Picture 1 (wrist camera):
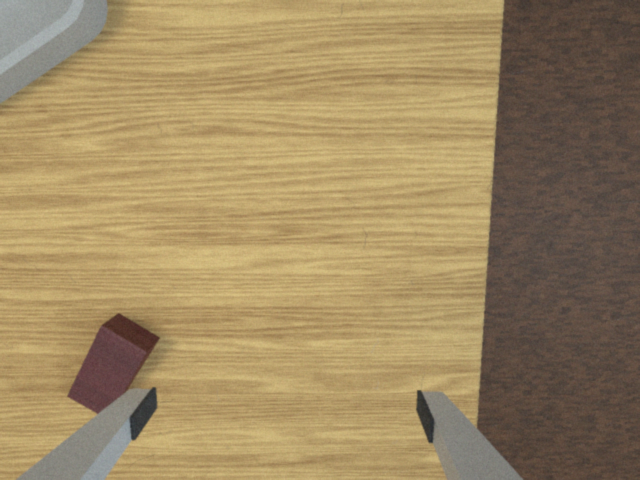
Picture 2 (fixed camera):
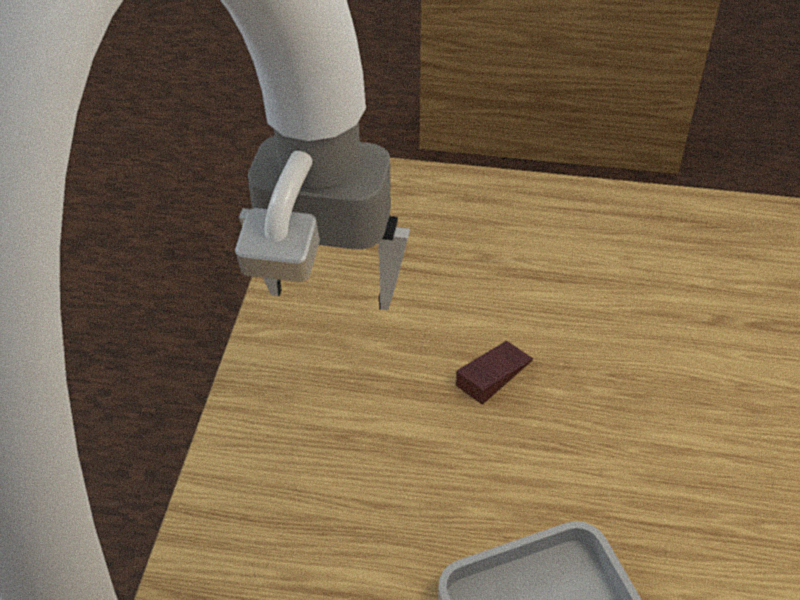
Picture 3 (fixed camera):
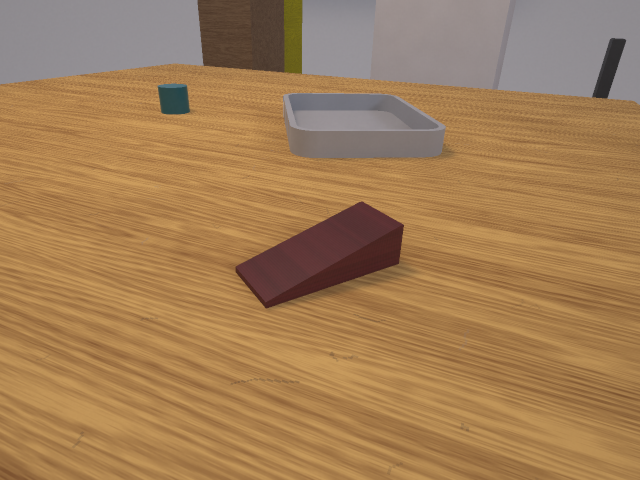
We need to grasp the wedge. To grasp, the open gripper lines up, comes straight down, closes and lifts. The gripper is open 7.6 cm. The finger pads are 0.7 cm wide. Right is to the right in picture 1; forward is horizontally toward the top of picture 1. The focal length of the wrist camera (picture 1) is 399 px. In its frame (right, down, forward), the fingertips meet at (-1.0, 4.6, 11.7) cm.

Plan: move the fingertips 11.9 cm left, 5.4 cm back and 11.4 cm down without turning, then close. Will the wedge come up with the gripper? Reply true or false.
false
